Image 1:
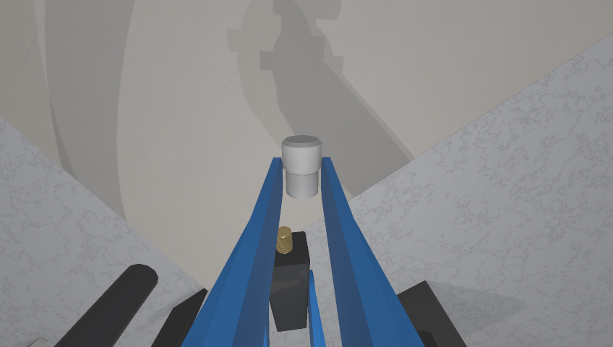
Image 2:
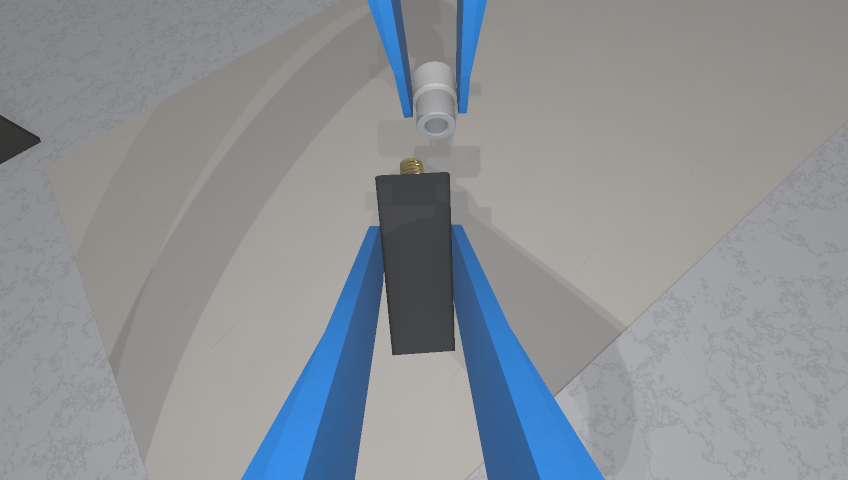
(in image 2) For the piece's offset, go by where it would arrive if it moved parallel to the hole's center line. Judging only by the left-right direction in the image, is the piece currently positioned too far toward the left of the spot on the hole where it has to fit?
Yes
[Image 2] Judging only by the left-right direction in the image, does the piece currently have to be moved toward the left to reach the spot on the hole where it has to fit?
No
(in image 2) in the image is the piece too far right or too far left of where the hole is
too far left
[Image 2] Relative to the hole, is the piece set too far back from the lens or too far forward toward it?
Too far forward toward the lens, 4.7 mm.
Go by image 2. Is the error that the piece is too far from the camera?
No
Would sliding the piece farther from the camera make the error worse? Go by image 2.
No
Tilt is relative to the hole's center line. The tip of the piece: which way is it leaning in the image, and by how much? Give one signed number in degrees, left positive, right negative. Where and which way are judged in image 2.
2°
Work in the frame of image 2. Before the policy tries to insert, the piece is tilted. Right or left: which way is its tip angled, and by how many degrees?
Left, 2 degrees
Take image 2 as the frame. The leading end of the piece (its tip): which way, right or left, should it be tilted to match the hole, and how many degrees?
Right, 2°
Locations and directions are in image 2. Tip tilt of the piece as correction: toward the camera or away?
As correction, the tip should be tilted 3° away from the camera.
